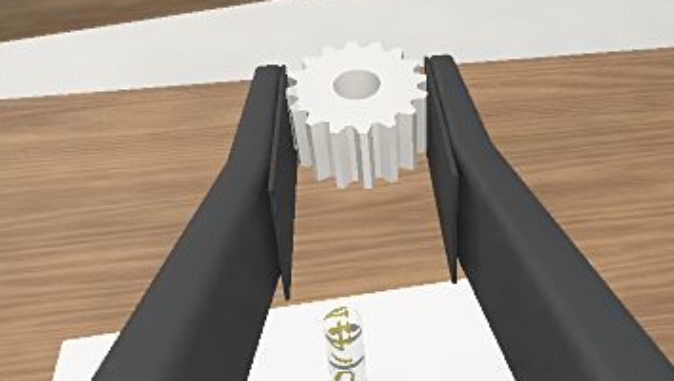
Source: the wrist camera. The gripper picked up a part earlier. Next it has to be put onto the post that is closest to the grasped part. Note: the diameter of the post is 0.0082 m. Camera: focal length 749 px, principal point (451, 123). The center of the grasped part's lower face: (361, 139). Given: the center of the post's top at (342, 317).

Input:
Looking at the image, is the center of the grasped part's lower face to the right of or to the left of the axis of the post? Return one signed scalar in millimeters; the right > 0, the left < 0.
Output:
7
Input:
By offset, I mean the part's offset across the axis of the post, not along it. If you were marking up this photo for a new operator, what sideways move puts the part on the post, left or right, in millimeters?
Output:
Left, 7 mm
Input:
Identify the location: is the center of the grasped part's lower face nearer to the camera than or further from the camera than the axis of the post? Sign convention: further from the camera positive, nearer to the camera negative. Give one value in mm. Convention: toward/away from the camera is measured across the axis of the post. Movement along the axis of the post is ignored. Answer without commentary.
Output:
8
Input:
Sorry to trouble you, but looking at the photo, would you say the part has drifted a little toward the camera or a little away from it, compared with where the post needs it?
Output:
away
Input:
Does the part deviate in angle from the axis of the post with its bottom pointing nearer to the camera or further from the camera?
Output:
Further
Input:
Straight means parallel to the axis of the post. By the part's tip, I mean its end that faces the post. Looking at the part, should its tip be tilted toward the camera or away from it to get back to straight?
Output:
toward
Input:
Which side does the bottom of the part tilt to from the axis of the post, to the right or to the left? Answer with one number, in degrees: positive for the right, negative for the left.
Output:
1
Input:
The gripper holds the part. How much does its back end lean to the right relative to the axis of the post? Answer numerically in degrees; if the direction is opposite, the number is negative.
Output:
-1
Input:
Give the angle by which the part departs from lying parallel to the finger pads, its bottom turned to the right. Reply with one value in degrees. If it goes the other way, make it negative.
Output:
1
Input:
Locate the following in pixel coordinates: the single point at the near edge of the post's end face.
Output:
(342, 329)
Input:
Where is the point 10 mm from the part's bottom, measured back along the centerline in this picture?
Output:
(358, 100)
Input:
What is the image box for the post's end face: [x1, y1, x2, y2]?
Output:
[327, 306, 356, 329]
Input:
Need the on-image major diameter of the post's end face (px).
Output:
30 px
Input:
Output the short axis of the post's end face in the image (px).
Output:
22 px
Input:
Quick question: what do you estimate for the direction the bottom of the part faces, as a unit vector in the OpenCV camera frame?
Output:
[-0.02, 0.73, 0.68]
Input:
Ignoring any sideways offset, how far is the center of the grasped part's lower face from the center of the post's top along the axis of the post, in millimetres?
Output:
40 mm
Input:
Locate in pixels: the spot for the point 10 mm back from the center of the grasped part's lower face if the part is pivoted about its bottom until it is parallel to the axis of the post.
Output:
(358, 94)
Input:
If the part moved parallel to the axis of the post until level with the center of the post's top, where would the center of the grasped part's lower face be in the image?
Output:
(372, 287)
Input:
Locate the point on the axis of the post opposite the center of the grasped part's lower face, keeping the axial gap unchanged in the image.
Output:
(326, 167)
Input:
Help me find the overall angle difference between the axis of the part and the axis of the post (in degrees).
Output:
10°
